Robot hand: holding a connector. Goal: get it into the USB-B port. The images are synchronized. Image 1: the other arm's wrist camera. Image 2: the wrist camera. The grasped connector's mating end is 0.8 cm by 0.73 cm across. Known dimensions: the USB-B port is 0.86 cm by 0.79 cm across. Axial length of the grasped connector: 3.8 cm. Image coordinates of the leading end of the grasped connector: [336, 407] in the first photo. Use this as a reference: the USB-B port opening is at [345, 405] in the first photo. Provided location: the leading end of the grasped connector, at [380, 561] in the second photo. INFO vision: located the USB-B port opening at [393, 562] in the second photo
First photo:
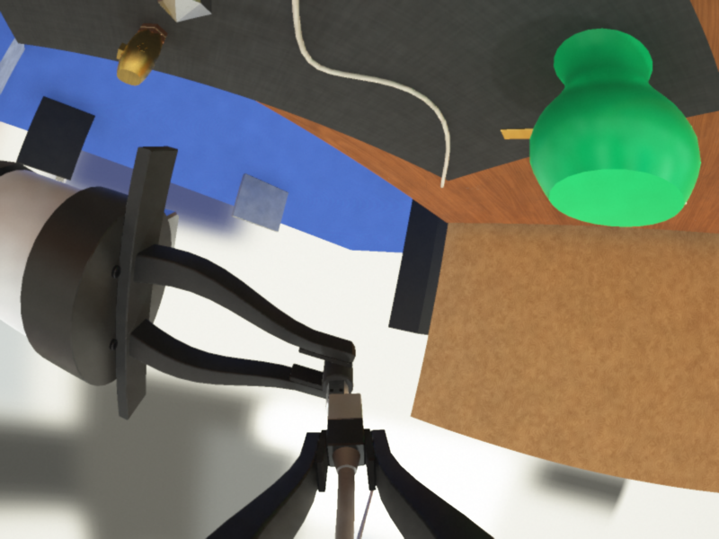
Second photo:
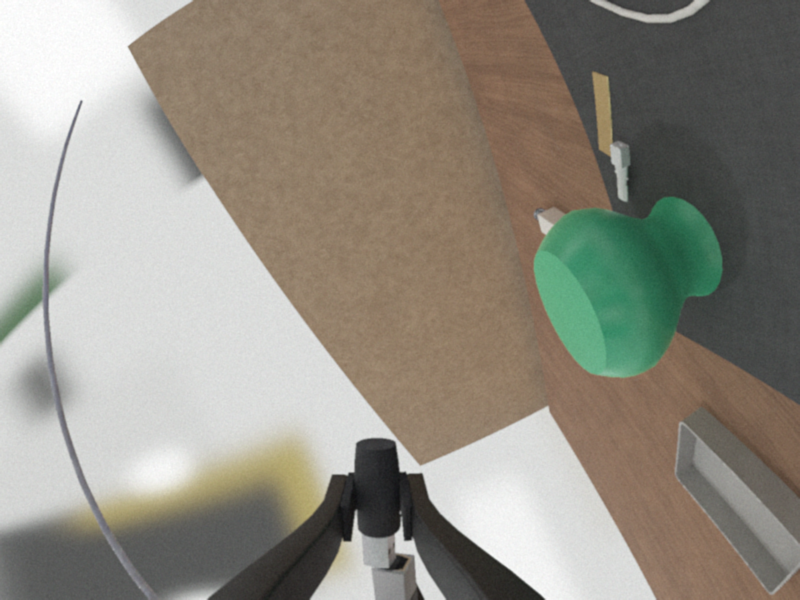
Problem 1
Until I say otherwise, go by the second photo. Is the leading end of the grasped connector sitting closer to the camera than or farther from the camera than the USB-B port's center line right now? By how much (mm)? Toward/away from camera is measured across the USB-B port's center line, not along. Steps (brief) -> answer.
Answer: The second photo: leading end at [380, 561], USB-B port at [393, 562]
The first photo: leading end at [336, 407], USB-B port at [345, 405]
Let g be the gap along the axis, d the offset away from the second photo's camera, and s the offset to the right in the second photo
s ≈ -3.7 mm
In the second photo it looks 0.7 mm out along the axis: 0.81 g + 0.58 d + 0.01 s = 0.7
In the first photo it looks -3.0 mm across the axis (right is positive): 0.93 d + 0.37 s = -3.0
Solving: g = 2.2 mm, d = -1.8 mm
Answer: closer, 1.8 mm
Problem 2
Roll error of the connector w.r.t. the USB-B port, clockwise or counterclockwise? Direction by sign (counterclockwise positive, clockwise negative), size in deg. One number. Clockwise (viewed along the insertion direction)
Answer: -2
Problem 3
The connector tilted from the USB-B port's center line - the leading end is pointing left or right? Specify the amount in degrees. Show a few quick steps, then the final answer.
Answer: Leading end at [380, 561]
30 mm back along its center line: [376, 472]
If it were straight, that would be at [372, 472]
The difference has a component of 4.9 px right
At about 3.73 px/mm, that's 4.9 / 3.73 = 1.3 mm
Its tail end leans asin(1.3 / 30) = 2° that way, so its leading end points left
Answer: left, 2°
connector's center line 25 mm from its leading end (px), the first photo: [338, 368]
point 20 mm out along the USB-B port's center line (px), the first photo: [344, 374]
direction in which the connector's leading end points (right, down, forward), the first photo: [0.03, 0.32, -0.95]
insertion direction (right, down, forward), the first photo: [0.04, 0.28, -0.96]
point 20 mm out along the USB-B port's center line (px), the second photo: [388, 507]
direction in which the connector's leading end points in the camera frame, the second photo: [0.02, 1.00, -0.04]
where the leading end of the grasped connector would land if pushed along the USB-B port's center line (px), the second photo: [381, 566]
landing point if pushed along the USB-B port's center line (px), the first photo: [336, 411]
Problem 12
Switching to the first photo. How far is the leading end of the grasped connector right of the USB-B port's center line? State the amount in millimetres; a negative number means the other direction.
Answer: -3.0
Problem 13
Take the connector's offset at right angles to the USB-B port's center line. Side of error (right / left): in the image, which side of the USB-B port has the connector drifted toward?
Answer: Left
